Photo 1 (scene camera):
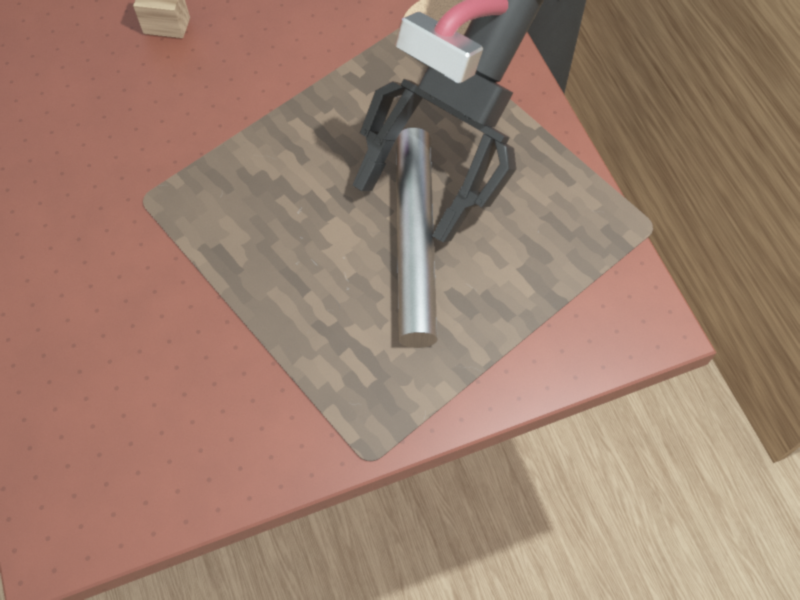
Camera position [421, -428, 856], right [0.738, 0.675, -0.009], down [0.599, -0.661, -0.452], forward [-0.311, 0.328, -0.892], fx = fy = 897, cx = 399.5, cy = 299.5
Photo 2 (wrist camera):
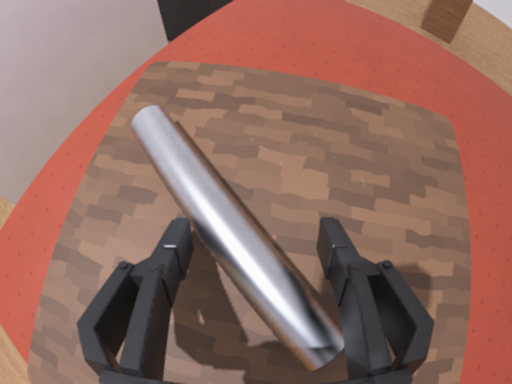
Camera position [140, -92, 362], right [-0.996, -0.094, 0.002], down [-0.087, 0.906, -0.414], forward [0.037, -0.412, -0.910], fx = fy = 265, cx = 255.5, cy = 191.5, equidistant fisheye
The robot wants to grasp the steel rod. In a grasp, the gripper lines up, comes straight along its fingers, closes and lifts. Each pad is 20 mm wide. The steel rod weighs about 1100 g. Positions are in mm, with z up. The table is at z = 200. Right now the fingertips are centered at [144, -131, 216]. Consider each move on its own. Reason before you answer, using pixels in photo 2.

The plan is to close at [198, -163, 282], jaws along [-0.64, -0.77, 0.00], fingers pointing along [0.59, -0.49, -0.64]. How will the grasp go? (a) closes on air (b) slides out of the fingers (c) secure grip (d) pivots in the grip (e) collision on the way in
Open fingertips: [74, 160] and [203, 66]
Their height above the table: 82 mm
Way in: clear.
Between the pads: nothing. They close 57 mm to the side of it.
Answer: a

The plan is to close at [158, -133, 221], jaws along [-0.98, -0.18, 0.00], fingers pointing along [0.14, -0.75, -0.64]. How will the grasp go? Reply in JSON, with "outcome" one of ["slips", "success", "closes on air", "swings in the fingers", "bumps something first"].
Open fingertips: [166, 231] and [294, 221]
Their height above the table: 21 mm
Way in: clear.
The fingers overlap it by 26 mm from their tips.
They meet a corner or a slope.
That's too steep for friction to hold.
Answer: {"outcome": "slips"}
